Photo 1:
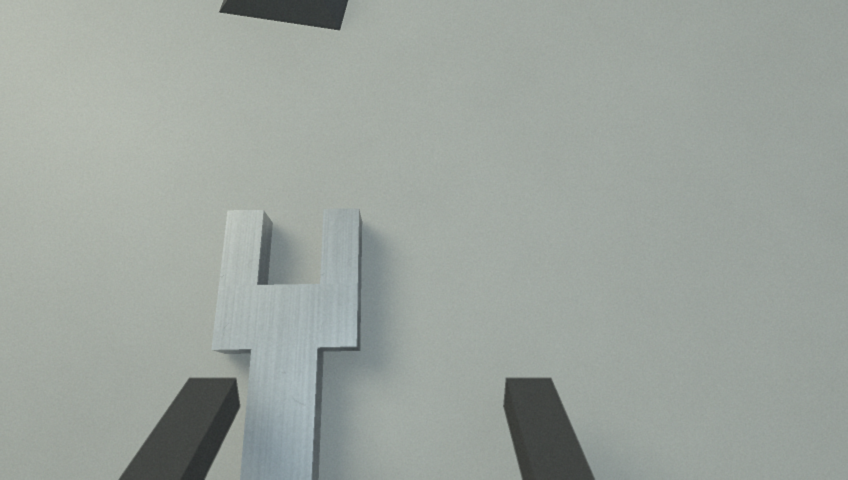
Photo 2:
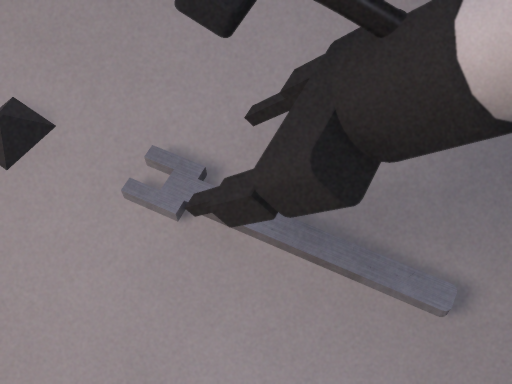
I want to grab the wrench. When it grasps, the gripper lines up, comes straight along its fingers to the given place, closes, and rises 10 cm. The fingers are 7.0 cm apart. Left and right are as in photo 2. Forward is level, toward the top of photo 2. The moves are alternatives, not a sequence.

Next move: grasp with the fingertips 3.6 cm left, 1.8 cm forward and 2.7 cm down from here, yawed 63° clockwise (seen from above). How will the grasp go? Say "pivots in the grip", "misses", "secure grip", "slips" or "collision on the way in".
collision on the way in

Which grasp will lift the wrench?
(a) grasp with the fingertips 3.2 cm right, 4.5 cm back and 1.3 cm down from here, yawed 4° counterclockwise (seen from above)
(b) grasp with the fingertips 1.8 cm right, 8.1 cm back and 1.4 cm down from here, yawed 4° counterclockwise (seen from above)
(a)

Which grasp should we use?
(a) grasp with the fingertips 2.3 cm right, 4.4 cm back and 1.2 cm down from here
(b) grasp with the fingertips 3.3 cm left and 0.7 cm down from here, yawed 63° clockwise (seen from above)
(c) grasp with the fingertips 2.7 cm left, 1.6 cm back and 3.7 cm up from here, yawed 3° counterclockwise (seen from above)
(a)
